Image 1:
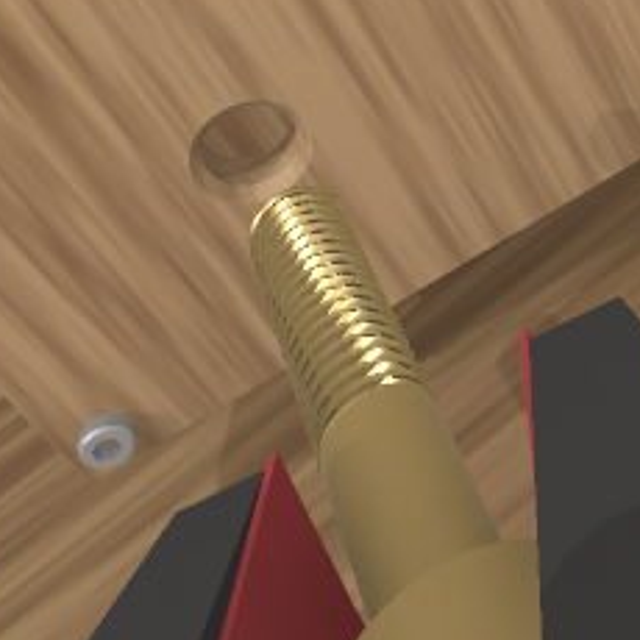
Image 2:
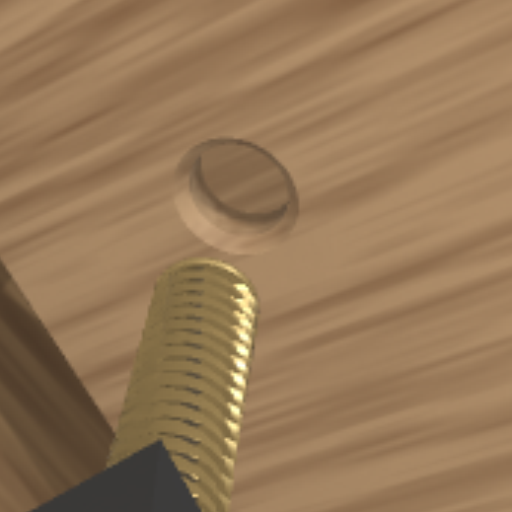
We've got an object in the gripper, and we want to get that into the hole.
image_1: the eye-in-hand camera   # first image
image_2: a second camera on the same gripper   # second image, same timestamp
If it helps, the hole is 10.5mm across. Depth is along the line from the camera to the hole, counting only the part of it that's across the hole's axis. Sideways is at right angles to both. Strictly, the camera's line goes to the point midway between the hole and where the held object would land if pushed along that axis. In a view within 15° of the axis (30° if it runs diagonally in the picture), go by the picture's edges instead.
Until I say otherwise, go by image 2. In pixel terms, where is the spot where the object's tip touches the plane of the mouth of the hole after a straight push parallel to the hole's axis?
[242, 224]

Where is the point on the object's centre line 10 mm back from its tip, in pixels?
[190, 377]

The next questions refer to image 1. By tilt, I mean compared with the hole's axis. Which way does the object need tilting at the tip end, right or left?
Right

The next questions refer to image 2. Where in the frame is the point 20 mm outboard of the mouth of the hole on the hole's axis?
[175, 312]

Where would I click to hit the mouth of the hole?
[234, 197]

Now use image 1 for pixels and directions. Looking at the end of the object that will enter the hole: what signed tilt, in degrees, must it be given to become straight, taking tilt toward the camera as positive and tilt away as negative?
7°

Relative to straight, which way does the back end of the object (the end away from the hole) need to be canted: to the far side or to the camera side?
Far side

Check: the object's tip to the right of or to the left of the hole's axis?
right

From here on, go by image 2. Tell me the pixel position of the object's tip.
[207, 297]

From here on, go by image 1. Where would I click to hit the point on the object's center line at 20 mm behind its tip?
[352, 370]

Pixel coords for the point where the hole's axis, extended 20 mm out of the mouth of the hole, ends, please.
[272, 293]

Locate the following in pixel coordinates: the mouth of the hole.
[251, 153]

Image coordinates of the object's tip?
[296, 229]

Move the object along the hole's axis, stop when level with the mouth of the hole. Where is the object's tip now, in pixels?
[280, 145]
